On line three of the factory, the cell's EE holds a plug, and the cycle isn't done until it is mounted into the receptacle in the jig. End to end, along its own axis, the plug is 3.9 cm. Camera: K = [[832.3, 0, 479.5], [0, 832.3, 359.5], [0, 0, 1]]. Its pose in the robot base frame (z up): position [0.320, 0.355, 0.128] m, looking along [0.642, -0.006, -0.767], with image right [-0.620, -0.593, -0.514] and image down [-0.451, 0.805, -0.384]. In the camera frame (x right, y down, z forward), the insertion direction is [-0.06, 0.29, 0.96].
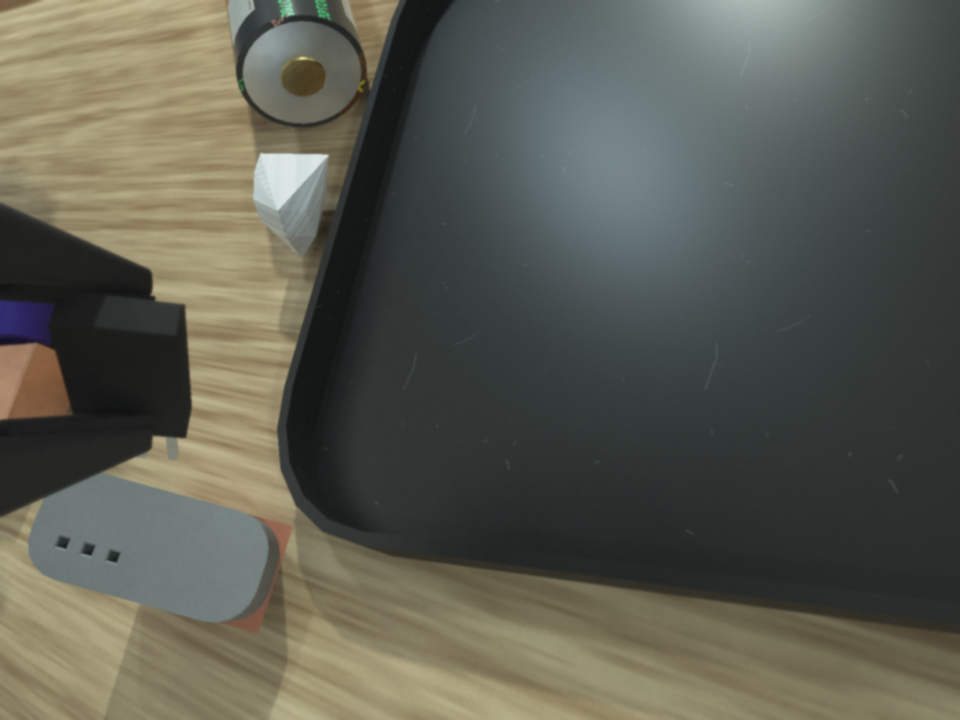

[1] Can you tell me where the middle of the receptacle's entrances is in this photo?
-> x=87, y=549
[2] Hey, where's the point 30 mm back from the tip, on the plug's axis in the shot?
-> x=124, y=350
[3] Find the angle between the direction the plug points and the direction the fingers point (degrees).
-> 53.4°
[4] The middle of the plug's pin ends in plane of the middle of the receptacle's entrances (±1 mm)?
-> No
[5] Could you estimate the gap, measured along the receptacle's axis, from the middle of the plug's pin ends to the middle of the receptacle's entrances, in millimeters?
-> 23.9 mm
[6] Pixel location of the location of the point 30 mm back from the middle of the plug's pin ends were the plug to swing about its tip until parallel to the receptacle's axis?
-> x=69, y=414
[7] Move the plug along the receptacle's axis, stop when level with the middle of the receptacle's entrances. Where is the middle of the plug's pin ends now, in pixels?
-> x=182, y=475
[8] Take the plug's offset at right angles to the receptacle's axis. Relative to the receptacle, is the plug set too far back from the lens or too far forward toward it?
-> Too far forward toward the lens, 11.3 mm.
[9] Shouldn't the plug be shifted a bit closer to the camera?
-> No
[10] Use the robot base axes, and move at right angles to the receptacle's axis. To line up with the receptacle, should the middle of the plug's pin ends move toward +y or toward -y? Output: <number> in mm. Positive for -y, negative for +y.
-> -20.6
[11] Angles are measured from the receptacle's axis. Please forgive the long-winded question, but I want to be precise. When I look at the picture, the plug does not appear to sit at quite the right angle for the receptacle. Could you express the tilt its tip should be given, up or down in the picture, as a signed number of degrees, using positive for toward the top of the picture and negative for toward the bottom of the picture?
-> +21.8°
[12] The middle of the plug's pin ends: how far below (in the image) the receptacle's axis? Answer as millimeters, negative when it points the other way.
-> -18.7
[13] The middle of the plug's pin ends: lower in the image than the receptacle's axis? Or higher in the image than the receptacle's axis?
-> Higher
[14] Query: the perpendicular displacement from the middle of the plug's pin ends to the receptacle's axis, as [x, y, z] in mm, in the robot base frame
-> [0.8, 20.6, 7.1]
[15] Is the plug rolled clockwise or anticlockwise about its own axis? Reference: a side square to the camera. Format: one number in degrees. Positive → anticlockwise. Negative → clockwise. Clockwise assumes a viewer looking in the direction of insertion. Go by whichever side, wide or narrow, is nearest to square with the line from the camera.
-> -18.2
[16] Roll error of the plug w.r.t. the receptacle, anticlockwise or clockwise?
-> Anticlockwise
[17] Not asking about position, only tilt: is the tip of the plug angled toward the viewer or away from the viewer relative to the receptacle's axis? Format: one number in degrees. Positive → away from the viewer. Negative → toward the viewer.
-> 4.4
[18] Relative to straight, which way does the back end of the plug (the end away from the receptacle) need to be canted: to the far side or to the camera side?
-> Far side
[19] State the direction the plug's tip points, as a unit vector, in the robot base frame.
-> [0.38, 0.60, -0.70]
